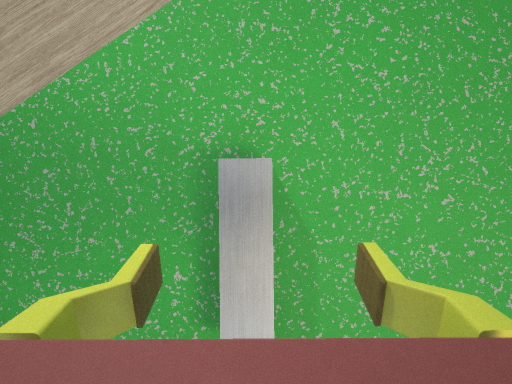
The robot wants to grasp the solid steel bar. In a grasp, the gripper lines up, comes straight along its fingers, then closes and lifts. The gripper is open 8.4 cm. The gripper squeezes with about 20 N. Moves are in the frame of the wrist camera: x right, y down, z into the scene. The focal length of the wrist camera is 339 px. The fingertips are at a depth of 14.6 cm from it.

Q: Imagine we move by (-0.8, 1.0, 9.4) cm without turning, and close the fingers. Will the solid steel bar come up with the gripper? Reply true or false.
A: true
